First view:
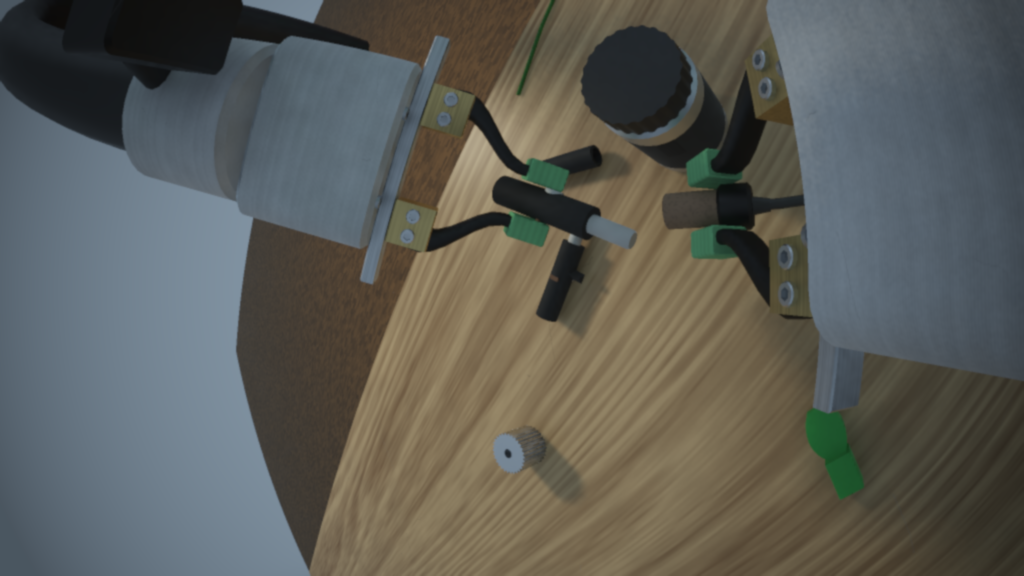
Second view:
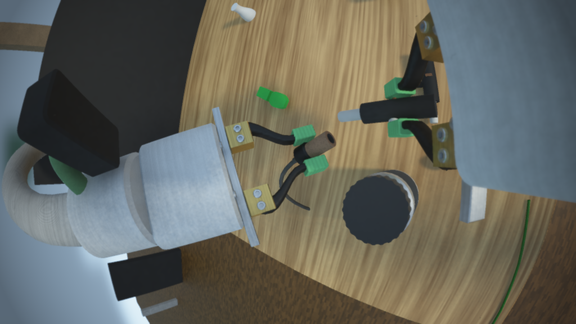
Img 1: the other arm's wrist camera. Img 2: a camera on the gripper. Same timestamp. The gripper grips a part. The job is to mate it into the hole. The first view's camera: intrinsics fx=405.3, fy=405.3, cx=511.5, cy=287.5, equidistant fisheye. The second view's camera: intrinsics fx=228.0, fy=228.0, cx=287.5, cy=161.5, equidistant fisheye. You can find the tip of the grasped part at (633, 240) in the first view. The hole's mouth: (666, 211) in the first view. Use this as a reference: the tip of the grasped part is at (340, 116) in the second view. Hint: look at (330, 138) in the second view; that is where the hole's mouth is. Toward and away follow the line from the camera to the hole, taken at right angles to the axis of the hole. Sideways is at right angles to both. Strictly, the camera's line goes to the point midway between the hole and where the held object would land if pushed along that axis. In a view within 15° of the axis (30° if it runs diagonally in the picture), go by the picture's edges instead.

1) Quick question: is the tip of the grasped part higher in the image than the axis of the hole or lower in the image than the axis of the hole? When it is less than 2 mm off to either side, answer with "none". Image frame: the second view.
higher
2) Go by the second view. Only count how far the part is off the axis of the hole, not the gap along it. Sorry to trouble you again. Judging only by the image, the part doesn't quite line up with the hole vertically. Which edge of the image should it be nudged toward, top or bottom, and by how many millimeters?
Bottom, 9 mm
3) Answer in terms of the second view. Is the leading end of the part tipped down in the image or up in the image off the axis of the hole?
up
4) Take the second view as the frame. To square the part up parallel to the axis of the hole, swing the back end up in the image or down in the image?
up
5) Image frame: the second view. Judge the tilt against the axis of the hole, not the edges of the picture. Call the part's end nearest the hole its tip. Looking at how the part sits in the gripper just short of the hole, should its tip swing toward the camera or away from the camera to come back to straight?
Its tip should swing 10.6° toward the camera.
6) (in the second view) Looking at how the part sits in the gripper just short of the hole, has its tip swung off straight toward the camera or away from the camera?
Its tip has swung 10.6° away from the camera.
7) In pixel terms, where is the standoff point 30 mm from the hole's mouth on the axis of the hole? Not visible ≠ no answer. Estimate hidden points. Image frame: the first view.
(591, 218)
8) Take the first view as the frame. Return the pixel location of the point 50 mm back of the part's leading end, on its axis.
(527, 199)
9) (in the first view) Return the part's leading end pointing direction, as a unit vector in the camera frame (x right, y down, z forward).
[0.74, 0.41, -0.54]
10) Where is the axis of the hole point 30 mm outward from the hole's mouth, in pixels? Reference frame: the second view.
(366, 116)
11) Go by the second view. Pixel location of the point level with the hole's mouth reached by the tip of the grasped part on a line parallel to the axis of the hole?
(325, 126)
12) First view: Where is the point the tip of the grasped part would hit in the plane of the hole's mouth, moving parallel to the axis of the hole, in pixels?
(667, 238)
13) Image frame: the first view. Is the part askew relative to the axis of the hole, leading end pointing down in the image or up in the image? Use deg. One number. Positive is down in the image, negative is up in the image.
23.9
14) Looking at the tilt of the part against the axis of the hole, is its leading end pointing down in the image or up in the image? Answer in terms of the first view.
down
